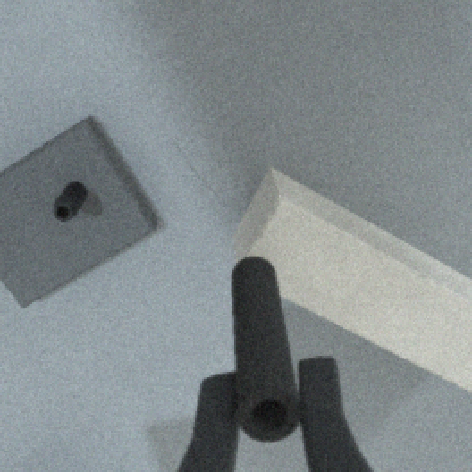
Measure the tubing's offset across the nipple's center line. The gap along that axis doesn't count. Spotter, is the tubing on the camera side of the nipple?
No

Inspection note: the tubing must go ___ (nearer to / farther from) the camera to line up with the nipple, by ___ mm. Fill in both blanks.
Nearer to, 2.4 mm

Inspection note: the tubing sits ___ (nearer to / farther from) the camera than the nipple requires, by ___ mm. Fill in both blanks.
Farther from, 2.4 mm

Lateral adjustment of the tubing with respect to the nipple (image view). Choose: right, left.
Left

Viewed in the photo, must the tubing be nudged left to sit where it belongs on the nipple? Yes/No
Yes

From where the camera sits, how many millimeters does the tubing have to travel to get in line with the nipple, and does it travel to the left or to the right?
38.9 mm, to the left

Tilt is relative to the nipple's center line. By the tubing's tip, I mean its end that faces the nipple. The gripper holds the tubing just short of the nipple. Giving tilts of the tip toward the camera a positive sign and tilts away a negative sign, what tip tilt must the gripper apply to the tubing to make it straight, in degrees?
-3°
